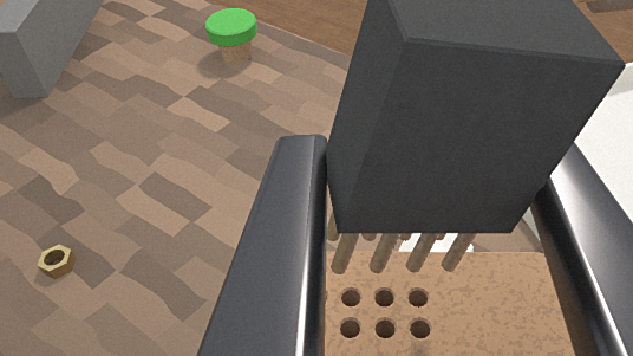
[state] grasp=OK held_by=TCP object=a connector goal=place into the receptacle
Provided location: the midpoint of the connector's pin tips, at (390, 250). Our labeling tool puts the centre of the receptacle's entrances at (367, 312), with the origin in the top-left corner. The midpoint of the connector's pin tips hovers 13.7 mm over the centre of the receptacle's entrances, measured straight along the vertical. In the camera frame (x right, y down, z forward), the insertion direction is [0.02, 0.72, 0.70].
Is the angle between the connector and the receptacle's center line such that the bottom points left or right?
Left
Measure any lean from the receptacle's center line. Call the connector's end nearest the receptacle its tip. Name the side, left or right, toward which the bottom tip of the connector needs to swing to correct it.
right
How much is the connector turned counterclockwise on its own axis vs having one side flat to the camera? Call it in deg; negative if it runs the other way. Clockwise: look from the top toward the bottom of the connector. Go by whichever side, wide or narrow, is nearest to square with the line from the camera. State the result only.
33.2
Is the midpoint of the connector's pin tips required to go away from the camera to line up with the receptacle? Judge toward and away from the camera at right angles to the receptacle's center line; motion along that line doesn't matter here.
No
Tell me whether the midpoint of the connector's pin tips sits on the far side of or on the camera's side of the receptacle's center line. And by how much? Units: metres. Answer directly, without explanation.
Far side, 0.0013 m
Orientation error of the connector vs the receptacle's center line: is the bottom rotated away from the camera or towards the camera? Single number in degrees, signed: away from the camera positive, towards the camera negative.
-1.5
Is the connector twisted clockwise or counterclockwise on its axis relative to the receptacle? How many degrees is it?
Counterclockwise, 11.6°
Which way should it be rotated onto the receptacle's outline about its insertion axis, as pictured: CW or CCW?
CW
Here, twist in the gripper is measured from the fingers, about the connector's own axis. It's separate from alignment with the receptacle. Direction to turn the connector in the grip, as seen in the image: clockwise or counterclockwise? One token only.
clockwise
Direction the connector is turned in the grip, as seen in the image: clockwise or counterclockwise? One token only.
counterclockwise
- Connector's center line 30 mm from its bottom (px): (476, 67)
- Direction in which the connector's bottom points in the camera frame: [-0.24, 0.71, 0.67]
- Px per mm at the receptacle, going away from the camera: 6.1
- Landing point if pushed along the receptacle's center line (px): (388, 305)
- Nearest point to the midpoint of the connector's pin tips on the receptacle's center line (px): (367, 258)
